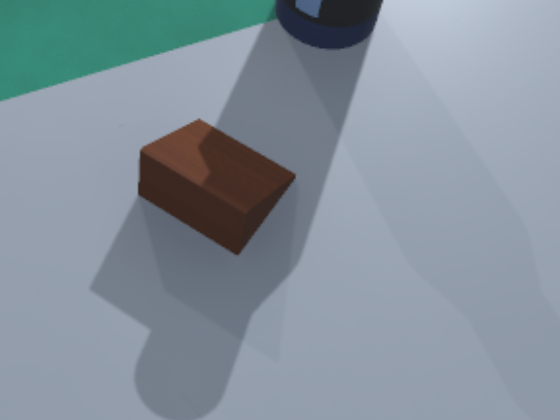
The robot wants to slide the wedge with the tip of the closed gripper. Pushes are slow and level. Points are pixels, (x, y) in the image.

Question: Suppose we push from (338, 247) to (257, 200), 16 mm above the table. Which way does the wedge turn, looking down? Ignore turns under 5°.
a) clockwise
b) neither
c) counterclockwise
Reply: b

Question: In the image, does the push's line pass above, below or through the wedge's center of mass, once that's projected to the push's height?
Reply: Through it
